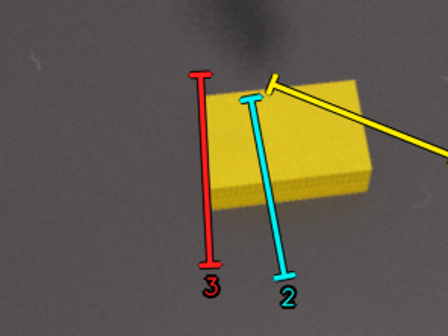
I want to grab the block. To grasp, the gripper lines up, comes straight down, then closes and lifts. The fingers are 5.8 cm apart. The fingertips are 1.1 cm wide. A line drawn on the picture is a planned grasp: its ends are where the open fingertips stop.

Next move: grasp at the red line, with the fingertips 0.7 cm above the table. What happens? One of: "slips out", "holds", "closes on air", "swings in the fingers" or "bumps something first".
holds
